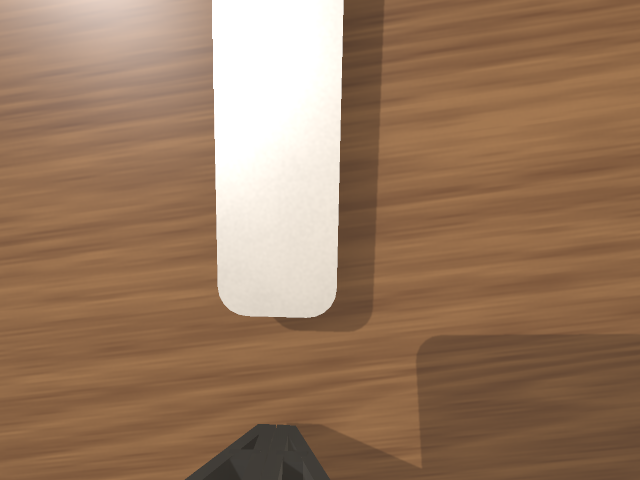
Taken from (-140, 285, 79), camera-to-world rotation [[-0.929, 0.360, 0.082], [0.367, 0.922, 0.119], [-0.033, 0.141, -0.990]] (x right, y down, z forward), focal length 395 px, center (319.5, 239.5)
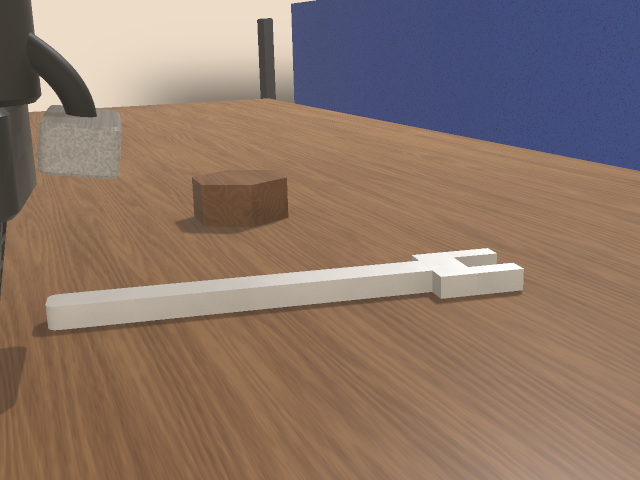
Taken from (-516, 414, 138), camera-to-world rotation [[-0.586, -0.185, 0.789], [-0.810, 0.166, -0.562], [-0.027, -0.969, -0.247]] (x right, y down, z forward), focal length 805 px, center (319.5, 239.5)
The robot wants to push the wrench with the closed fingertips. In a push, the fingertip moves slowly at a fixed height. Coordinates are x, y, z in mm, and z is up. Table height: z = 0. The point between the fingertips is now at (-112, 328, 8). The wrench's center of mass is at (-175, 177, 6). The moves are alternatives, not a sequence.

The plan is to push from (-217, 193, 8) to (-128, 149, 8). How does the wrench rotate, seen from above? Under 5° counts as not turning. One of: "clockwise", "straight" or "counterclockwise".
counterclockwise

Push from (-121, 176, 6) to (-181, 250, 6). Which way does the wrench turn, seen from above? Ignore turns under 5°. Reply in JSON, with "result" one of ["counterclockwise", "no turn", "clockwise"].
{"result": "counterclockwise"}

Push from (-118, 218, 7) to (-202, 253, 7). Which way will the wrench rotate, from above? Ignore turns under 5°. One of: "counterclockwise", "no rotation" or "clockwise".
counterclockwise

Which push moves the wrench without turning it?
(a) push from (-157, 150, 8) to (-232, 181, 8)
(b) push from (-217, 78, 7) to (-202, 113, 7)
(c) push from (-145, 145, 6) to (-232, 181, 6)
(b)

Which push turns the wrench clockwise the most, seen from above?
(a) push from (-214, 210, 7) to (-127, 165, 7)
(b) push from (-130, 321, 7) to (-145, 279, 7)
(a)
